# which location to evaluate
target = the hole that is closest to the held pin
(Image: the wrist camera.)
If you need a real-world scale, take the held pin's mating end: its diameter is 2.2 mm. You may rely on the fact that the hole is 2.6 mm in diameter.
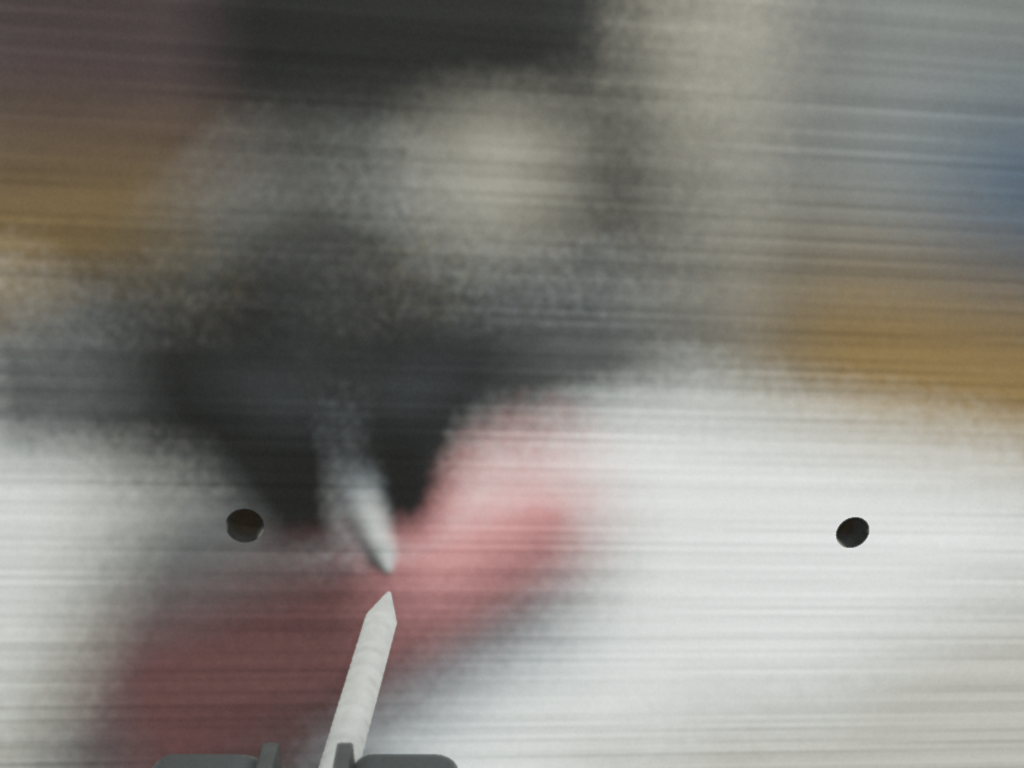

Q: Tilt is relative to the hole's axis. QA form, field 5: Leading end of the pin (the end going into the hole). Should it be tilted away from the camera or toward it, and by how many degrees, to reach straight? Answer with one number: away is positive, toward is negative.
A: 6°

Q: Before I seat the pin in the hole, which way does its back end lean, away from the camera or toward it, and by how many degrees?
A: Away from the camera, by 6 degrees.

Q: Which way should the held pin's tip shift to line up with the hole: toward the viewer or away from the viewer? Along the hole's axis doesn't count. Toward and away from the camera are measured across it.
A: toward
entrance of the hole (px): [244, 525]
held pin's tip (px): [388, 593]
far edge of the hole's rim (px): [242, 542]
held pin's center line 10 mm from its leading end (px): [361, 687]
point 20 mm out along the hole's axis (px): [190, 703]
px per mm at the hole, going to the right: 14.8
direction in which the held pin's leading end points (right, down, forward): [0.05, -0.41, 0.91]
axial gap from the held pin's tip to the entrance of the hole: 1 mm
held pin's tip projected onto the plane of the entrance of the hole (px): [388, 583]
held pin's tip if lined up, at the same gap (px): [241, 535]
